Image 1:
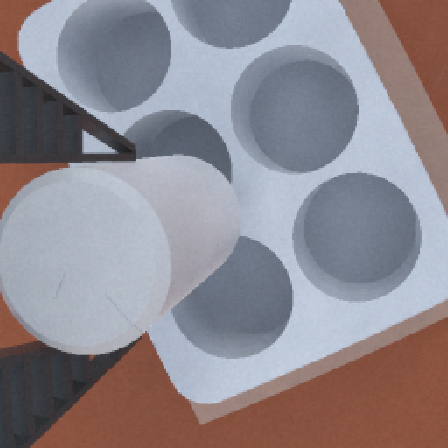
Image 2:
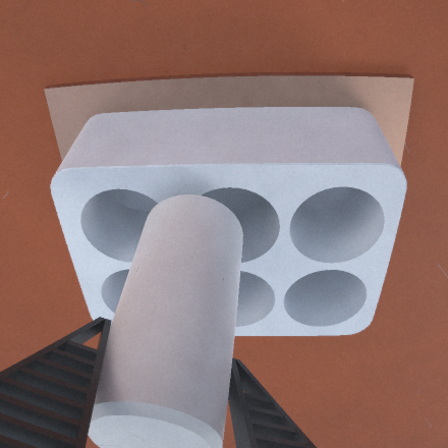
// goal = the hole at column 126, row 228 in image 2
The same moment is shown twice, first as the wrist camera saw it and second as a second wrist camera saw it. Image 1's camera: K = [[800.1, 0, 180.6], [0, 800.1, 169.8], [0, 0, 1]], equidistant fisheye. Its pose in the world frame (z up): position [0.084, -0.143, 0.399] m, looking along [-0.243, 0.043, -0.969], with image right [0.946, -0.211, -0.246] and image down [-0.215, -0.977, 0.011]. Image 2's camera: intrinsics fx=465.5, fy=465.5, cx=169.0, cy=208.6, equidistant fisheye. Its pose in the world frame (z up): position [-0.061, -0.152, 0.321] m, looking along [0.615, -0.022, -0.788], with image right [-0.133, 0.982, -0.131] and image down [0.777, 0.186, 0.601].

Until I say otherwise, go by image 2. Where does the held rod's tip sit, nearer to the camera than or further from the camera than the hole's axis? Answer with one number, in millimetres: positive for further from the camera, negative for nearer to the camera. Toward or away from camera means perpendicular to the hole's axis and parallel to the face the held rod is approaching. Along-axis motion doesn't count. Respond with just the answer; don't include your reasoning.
-8.5
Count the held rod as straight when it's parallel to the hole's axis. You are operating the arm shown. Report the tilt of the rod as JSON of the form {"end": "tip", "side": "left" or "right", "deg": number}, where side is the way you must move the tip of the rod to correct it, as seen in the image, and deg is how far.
{"end": "tip", "side": "left", "deg": 2}
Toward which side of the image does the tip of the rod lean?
Right
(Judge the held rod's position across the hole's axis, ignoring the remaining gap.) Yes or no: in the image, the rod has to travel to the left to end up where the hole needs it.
Yes
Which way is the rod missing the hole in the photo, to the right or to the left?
It's missing it to the right.
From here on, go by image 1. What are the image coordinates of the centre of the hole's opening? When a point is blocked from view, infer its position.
[230, 297]
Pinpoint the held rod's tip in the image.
[180, 217]
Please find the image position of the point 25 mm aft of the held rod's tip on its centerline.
[153, 229]
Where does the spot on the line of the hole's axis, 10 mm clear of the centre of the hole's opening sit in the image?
[222, 304]
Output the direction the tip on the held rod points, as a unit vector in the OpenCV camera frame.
[0.23, -0.05, 0.97]
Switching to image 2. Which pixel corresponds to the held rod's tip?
[194, 231]
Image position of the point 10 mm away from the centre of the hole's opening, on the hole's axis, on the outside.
[119, 248]
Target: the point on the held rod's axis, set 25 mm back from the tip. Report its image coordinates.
[182, 288]
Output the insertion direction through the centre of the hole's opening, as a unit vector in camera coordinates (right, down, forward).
[0.13, -0.60, 0.79]
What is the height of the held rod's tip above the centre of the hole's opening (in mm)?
3.7
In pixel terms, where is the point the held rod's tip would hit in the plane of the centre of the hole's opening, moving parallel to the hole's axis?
[195, 223]
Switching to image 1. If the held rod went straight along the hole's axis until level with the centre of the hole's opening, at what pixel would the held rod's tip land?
[183, 216]
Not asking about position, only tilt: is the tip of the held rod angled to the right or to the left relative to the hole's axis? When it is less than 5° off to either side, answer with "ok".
ok
